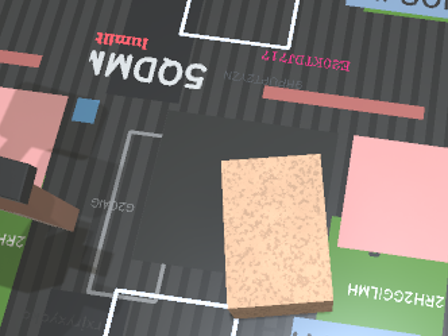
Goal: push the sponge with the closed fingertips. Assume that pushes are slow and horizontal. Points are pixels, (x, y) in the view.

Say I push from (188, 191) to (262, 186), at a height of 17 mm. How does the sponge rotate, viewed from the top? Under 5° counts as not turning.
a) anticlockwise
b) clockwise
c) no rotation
b
